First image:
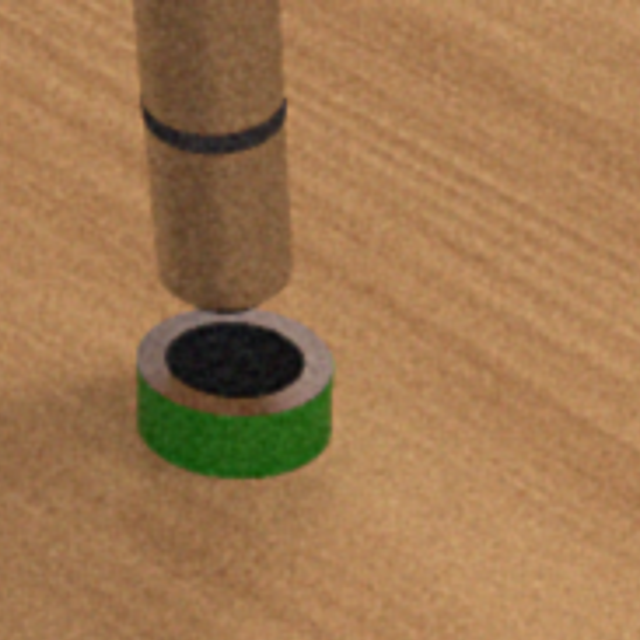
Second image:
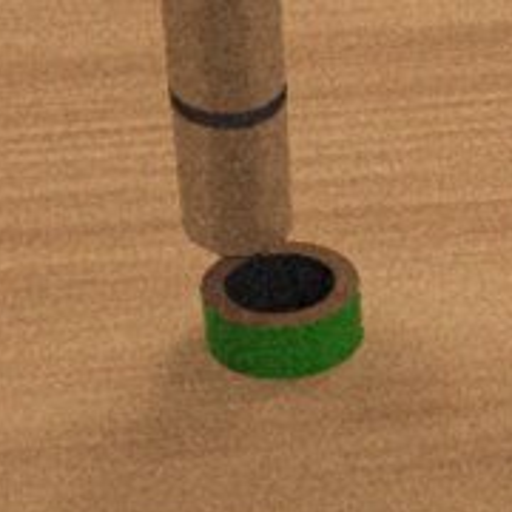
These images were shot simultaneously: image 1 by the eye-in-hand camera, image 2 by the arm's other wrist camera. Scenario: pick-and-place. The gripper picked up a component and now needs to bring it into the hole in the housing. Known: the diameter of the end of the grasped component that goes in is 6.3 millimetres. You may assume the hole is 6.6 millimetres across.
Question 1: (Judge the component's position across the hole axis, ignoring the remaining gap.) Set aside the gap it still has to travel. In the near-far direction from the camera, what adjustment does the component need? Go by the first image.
Move it nearer the camera.
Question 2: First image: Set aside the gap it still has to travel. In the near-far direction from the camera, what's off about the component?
It's too far from the camera.
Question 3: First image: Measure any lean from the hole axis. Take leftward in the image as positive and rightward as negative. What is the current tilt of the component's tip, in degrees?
-4°
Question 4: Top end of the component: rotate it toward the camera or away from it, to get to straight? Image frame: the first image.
Away
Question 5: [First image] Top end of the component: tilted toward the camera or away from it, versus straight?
Toward
